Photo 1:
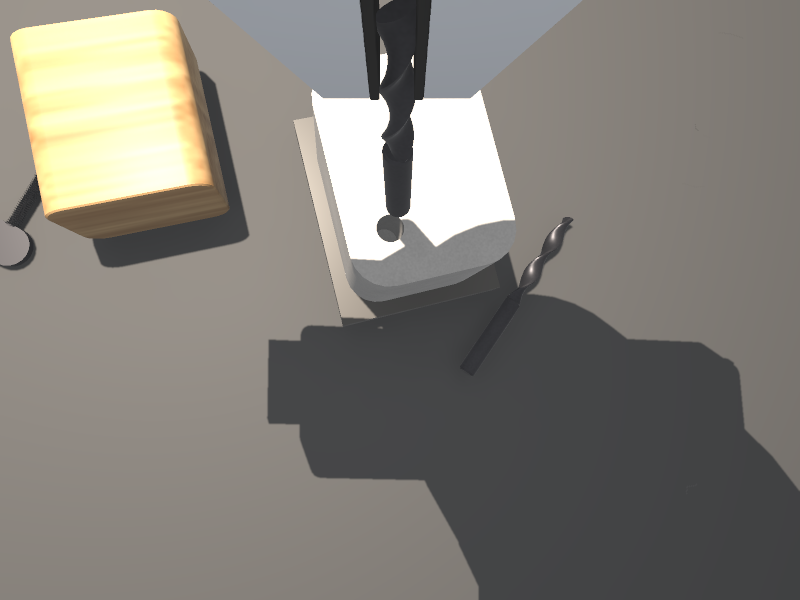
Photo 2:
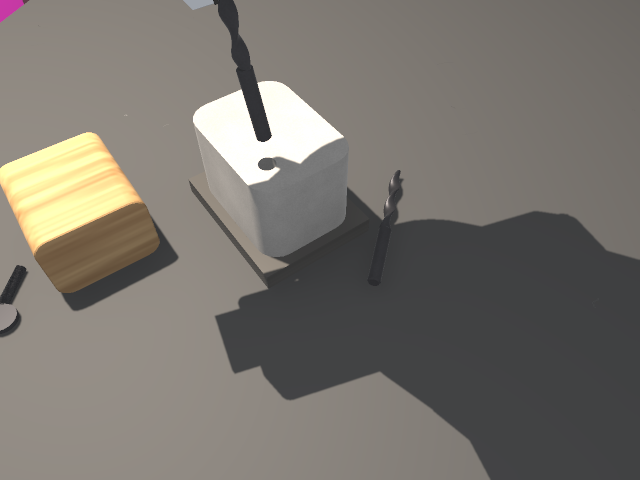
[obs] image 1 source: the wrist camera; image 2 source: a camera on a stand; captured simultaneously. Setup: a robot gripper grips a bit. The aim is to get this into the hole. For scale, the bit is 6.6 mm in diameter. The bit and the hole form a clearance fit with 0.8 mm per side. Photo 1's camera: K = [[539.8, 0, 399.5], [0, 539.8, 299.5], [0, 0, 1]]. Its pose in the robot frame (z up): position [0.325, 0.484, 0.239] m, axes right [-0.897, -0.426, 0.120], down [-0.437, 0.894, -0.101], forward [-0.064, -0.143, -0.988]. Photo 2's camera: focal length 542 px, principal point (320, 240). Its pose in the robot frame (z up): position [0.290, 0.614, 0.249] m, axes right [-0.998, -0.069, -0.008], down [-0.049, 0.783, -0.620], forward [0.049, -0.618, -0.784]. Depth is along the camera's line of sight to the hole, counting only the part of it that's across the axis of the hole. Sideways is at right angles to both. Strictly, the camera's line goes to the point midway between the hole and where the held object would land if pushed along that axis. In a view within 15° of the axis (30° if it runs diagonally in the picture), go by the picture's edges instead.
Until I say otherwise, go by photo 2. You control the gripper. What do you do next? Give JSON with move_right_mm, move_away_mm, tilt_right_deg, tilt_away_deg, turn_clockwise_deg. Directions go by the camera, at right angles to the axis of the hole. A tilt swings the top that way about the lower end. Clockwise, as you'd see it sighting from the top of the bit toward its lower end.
{"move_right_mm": -0.1, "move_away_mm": -3.4, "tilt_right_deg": 8, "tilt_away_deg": -3, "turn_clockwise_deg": 0}
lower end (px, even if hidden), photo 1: (398, 206)
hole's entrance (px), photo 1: (390, 228)
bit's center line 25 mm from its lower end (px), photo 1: (397, 167)
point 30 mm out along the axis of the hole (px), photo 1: (403, 199)
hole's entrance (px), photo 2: (267, 163)
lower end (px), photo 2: (264, 137)
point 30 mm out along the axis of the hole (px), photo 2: (260, 107)
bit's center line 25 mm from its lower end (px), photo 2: (249, 87)
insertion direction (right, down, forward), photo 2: [0.01, 0.62, 0.78]
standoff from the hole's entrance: 12 mm
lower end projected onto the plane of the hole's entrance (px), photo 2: (266, 158)
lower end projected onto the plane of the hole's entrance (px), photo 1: (393, 217)

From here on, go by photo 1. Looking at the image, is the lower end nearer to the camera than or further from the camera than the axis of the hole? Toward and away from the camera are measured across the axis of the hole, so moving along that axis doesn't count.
further

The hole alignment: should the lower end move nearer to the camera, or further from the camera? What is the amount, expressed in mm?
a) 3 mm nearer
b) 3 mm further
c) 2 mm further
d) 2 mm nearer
a

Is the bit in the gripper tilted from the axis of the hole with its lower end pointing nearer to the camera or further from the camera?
nearer

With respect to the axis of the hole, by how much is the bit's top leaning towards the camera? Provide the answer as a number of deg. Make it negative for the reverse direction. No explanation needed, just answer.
-2

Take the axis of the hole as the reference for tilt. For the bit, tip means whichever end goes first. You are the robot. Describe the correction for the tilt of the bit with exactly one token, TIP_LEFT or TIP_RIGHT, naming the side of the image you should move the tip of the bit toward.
TIP_LEFT

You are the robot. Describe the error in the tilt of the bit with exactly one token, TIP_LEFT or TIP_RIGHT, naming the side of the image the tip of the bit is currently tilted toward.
TIP_RIGHT
